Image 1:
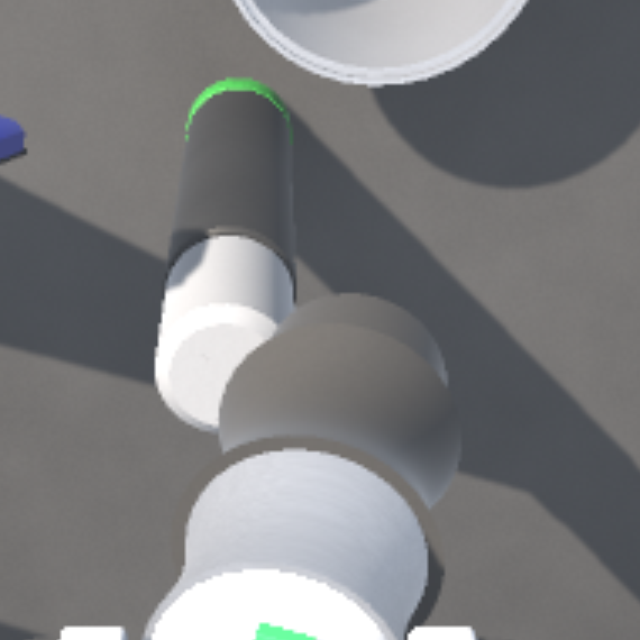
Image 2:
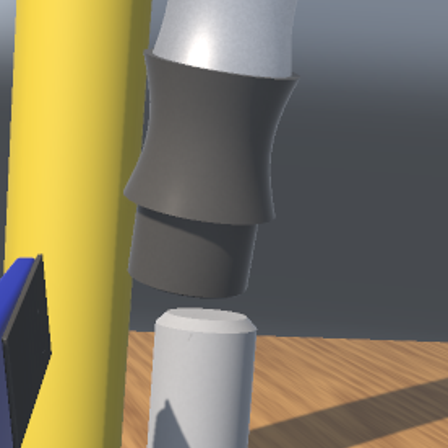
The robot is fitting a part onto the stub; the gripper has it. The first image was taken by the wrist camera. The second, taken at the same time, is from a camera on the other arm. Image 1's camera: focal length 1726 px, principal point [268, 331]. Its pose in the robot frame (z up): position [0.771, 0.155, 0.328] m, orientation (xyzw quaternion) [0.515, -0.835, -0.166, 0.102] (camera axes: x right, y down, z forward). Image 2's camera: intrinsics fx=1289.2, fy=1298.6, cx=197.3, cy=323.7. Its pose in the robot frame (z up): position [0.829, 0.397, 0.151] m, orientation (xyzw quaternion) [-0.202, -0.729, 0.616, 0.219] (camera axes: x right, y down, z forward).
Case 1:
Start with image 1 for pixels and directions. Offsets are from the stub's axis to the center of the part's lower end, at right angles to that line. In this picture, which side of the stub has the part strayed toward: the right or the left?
It has strayed toward the right.
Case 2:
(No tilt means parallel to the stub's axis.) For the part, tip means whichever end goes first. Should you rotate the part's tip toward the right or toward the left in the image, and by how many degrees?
Toward the left, 10°
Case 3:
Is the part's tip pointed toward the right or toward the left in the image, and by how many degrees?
Toward the right, 10°
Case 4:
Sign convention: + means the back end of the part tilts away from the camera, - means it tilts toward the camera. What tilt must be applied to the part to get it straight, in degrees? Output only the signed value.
-4
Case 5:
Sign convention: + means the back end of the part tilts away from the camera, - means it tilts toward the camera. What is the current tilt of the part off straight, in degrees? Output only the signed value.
+4
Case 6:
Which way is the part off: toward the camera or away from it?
Toward the camera, 1.4 mm.
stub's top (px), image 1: [225, 375]
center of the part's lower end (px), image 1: [354, 375]
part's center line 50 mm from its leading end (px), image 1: [295, 594]
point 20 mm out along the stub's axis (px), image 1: [221, 442]
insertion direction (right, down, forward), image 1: [0.00, -0.38, 0.92]
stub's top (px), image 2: [207, 314]
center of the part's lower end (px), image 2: [187, 279]
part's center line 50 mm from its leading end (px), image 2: [228, 24]
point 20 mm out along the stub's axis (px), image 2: [214, 206]
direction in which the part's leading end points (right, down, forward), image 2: [-0.16, 0.94, 0.30]
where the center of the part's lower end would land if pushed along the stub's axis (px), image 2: [185, 301]
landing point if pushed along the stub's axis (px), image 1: [352, 362]
